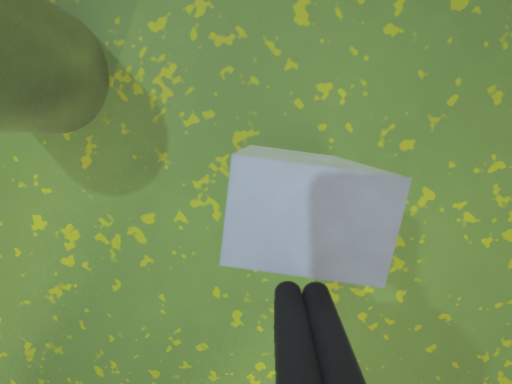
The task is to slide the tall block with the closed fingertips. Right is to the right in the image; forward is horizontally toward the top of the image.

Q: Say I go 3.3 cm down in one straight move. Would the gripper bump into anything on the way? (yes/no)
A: no
